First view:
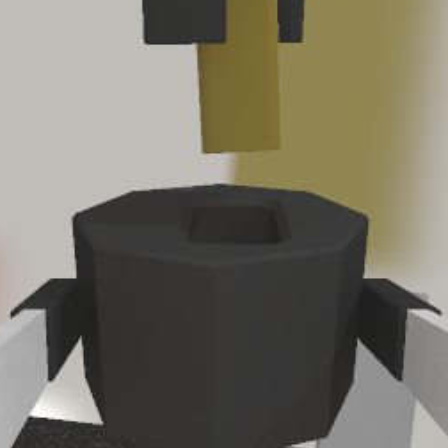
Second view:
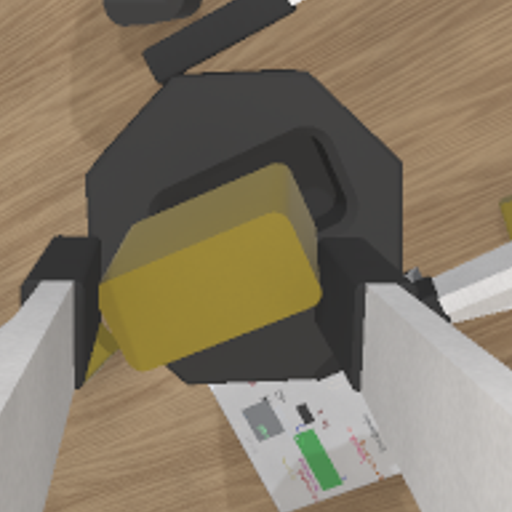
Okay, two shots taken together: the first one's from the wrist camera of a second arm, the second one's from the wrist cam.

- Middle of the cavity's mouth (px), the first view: (233, 217)
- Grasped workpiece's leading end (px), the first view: (240, 151)
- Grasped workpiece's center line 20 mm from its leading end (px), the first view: (236, 64)
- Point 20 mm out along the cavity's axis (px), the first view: (235, 131)
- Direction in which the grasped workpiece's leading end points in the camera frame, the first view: [0.06, 0.98, 0.21]
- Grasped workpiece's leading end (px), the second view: (221, 232)
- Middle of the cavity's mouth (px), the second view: (252, 211)
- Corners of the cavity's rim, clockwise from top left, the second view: (149, 205), (316, 128), (355, 217), (191, 292)
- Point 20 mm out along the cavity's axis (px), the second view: (261, 228)
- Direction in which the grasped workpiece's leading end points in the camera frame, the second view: [0.12, -0.31, 0.94]
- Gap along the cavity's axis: 14.3 mm
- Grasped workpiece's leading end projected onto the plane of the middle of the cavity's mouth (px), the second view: (217, 220)
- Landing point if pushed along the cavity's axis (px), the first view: (239, 209)
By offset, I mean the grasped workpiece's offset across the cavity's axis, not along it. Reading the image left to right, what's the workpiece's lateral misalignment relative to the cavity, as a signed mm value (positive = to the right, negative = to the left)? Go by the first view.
+1.3 mm
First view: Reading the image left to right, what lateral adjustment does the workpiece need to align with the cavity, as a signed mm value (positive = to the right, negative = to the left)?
-1.3 mm
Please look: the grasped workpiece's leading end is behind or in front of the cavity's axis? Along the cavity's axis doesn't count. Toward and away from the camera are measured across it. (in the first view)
Behind
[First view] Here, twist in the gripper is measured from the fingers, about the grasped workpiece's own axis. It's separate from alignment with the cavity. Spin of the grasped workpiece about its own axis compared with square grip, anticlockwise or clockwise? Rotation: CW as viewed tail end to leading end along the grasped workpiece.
Anticlockwise
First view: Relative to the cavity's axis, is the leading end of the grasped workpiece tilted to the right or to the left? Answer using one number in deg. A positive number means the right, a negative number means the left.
+3
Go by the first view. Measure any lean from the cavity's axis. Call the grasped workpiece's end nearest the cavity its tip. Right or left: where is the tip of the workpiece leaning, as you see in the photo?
right
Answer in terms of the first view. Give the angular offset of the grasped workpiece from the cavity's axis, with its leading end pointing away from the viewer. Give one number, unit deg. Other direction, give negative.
-9
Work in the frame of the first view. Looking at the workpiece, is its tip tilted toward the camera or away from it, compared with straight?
toward
